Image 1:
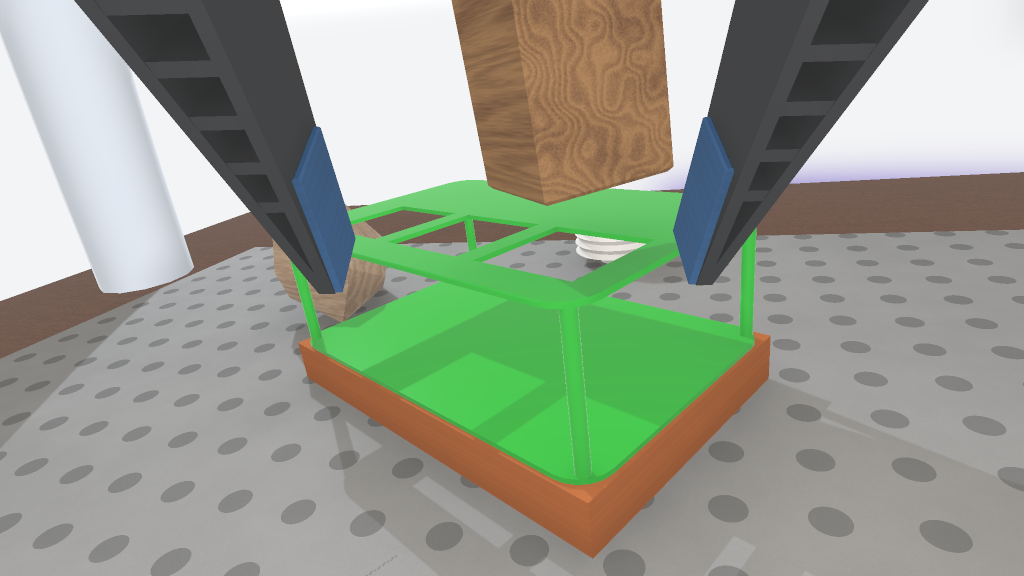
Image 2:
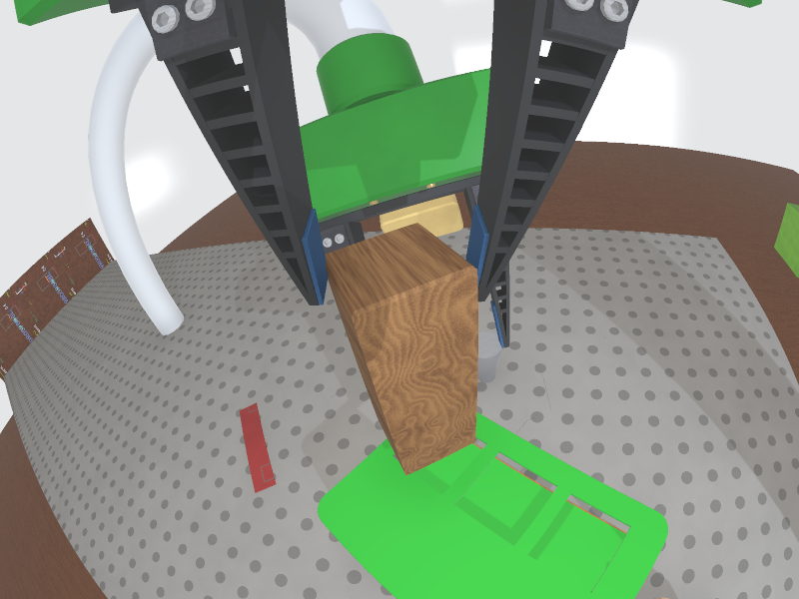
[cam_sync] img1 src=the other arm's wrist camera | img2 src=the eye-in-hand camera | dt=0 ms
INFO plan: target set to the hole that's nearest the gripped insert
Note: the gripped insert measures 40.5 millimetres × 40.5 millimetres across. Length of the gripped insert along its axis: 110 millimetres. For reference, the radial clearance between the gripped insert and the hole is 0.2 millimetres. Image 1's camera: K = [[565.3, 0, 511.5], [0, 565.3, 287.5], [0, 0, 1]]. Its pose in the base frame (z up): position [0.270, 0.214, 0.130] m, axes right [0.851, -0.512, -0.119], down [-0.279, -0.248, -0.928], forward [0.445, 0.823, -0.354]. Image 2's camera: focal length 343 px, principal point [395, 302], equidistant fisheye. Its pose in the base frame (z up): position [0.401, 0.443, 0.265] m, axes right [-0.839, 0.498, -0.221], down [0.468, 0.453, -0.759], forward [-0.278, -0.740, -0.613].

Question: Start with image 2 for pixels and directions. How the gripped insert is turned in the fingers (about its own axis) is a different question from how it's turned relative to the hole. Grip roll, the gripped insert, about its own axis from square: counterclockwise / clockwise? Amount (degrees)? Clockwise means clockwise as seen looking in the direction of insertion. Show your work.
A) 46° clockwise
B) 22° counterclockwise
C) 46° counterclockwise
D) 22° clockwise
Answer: Across its tip, its midline runs from [393, 445] to [455, 416]
Square in the fingers, that would run from [390, 434] to [459, 427]
So it's rolled about 22° counterclockwise
=> B
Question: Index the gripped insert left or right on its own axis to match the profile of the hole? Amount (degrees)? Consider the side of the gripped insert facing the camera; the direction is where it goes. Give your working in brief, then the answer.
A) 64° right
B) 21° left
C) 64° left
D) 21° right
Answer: Across its tip, its midline runs from [393, 445] to [455, 416]
Matched to the hole, that would run from [400, 454] to [447, 409]
So it's rolled about 21° left
=> D
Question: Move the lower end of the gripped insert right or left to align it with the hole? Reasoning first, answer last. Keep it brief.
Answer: Tip at [424, 431], hole at [439, 450]
Gap along the axis ≈ 21.8 mm
Pushed straight in, it lands at [430, 448]
Its miss has a component of 7.8 px left
Scale that way ≈ 1.67 px/mm
Offset = 7.8 / 1.67 = 4.7 mm
=> right
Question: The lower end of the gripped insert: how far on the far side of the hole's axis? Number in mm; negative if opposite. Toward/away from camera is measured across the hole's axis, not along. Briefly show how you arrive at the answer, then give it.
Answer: Image 2: tip at [424, 431], hole at [439, 450]
Image 1: tip at [575, 180], hole at [563, 250]
Let g be the gap along the axis, d the offset away from image 2's camera, and s the offset to the right in image 2
s ≈ -4.7 mm
In image 2 it looks 12.5 mm out along the axis: 0.44 g + 0.9 d + 0.02 s = 12.5
In image 1 it looks 20.2 mm out along the axis: 0.95 g - 0.29 d - 0.08 s = 20.2
Solving: g = 21.9 mm, d = 3.3 mm
=> 3.3
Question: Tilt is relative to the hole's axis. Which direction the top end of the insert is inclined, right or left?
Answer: It is inclined to the right.
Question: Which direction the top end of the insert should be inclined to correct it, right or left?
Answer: It should be inclined to the left.
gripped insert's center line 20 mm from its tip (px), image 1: [565, 111]
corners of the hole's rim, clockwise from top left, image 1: [472, 260], [556, 226], [655, 239], [572, 281]
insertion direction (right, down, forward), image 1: [0.12, 0.93, 0.35]
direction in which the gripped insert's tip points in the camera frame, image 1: [0.18, 0.91, 0.36]
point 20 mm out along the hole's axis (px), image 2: [434, 435]
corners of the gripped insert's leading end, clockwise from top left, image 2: [380, 420], [439, 393], [472, 442], [407, 473]
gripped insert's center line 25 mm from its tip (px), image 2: [420, 407]
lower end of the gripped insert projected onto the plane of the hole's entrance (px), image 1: [580, 250]
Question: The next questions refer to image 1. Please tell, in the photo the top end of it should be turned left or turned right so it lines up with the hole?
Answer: right
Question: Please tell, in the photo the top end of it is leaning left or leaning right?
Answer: left
